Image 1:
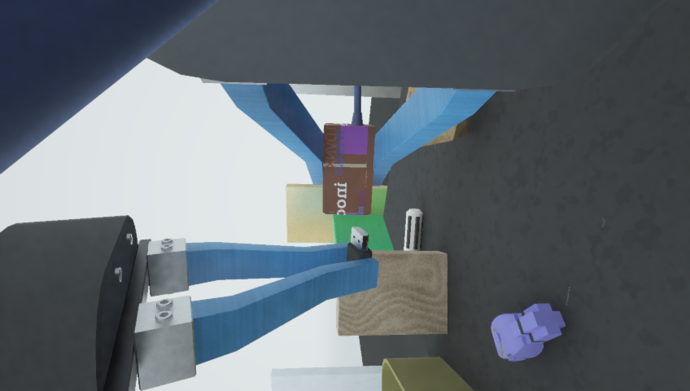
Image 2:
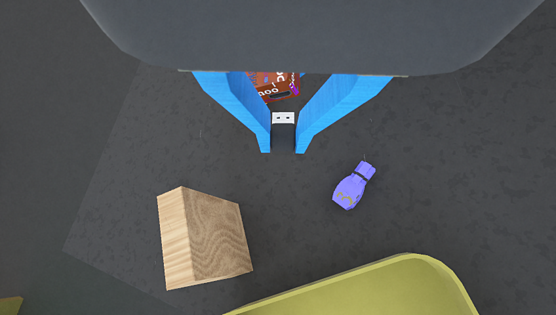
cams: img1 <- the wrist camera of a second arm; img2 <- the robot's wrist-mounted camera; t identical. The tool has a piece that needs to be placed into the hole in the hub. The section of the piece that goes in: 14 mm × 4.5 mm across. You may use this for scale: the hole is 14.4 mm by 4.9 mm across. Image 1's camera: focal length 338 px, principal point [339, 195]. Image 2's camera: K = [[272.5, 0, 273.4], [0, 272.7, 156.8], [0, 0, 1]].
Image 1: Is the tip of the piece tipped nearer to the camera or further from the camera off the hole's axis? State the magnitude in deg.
0°
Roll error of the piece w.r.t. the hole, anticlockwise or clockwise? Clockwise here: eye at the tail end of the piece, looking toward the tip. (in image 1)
clockwise
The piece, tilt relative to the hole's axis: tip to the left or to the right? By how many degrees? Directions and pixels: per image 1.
right, 2°
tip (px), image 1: [361, 231]
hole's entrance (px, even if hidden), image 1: [353, 209]
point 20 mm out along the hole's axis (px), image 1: [352, 245]
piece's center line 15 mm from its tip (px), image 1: [358, 257]
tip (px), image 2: [283, 113]
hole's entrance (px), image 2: [280, 95]
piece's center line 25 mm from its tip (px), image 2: [282, 149]
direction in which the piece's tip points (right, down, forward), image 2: [0.02, -0.94, 0.33]
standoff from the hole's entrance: 0.0117 m
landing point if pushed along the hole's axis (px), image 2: [283, 97]
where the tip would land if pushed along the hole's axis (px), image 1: [362, 209]
